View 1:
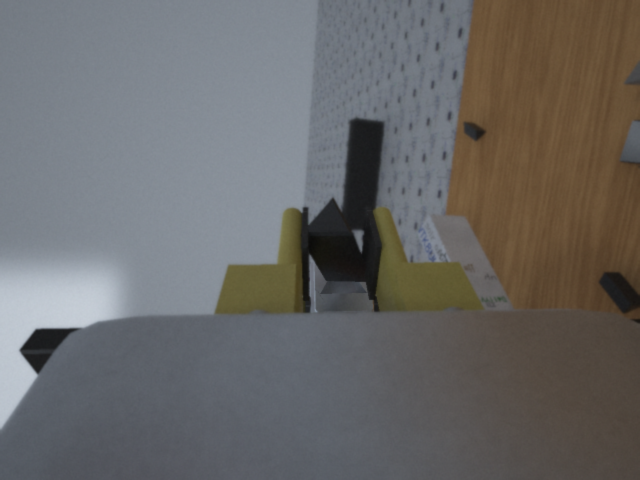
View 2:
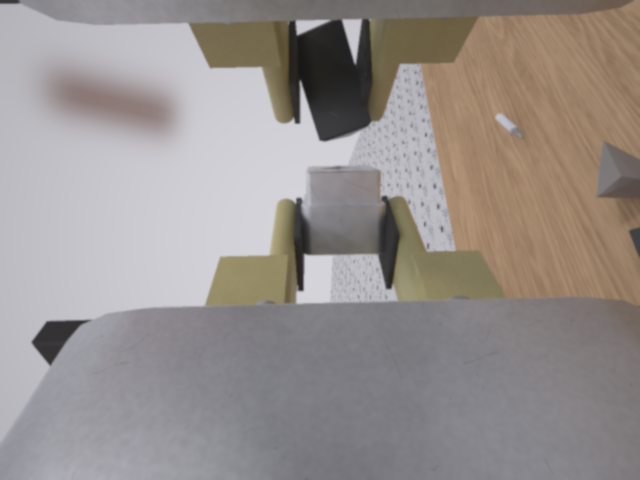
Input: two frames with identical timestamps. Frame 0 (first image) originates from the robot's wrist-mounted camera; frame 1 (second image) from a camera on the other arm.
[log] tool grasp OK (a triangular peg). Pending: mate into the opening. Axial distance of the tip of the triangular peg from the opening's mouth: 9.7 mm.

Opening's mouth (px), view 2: [340, 168]
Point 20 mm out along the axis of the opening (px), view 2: [340, 98]
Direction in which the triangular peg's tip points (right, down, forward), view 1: [0.28, 0.53, 0.80]
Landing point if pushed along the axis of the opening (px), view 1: [348, 281]
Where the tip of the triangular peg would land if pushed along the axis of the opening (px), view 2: [347, 167]

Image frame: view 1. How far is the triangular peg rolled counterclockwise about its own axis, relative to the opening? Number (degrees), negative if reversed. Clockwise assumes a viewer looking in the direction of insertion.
-11

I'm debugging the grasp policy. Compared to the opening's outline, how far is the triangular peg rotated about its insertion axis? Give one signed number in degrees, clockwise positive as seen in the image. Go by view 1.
11°
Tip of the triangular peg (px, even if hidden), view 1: [350, 270]
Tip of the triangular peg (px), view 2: [347, 135]

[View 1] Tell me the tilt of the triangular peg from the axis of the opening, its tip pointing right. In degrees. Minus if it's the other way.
18

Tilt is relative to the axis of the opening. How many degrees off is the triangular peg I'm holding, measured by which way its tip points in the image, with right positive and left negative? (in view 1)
18°
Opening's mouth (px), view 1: [342, 280]
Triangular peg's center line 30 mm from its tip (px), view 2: [316, 32]
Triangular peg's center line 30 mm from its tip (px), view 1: [327, 220]

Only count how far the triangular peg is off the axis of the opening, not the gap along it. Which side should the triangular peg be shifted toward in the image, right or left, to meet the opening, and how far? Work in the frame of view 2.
Left, 2.1 mm

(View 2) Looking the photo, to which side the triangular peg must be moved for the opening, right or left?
Left
